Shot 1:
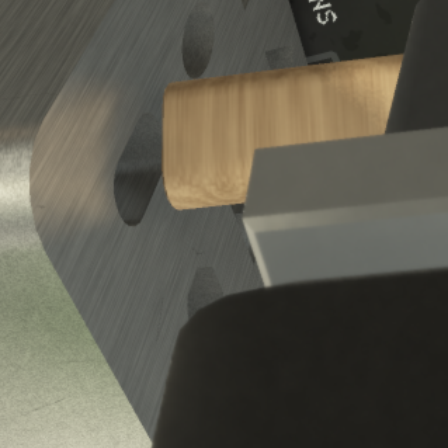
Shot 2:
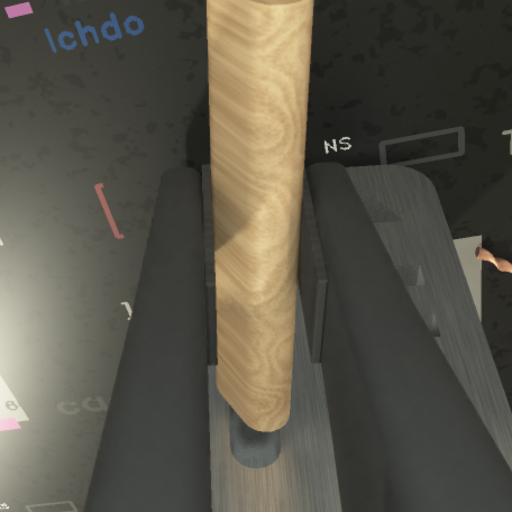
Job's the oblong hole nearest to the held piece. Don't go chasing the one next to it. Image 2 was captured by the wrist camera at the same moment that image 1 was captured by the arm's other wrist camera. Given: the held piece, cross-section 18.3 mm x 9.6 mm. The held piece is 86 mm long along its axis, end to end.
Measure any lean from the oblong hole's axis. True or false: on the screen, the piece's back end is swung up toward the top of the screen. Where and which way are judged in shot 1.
True

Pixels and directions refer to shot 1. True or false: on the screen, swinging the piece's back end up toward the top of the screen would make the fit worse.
True

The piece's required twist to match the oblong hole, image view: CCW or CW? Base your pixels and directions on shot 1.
CW
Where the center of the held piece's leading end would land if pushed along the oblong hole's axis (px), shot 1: (149, 147)
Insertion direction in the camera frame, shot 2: [0.11, 0.72, 0.68]
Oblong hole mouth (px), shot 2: (254, 426)
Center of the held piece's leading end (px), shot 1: (172, 145)
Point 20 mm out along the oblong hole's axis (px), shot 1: (280, 156)
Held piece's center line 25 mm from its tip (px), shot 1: (349, 125)

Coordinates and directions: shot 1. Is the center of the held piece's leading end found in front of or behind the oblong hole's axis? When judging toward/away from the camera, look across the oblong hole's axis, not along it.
Behind

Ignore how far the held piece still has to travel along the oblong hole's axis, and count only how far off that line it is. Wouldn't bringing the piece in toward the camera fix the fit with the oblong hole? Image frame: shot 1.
Yes
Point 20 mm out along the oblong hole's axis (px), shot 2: (251, 365)
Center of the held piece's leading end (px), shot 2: (252, 398)
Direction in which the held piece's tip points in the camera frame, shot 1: [-0.99, 0.11, 0.13]

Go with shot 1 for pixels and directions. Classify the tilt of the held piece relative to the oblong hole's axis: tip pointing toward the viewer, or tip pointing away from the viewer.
Toward

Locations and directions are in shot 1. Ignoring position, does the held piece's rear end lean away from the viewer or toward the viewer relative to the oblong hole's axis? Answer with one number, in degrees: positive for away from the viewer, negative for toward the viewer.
6
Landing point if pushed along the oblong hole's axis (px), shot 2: (252, 408)
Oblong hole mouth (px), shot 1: (141, 167)

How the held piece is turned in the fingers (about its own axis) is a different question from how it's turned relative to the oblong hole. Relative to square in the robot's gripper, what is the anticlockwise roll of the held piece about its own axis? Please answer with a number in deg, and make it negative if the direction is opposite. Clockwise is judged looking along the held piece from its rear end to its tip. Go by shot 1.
31
